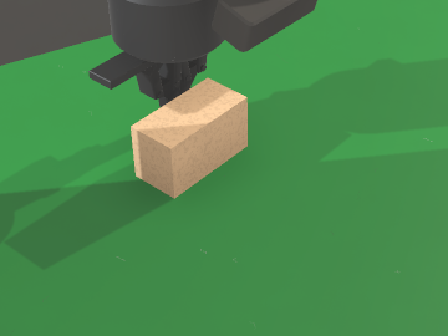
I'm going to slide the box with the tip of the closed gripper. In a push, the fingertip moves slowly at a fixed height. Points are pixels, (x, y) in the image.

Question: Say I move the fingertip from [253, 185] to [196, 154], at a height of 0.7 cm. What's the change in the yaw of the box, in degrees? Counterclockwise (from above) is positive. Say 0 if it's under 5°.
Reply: 0

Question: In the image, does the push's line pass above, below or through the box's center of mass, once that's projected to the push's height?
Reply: Through it

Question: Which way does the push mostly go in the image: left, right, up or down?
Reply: left
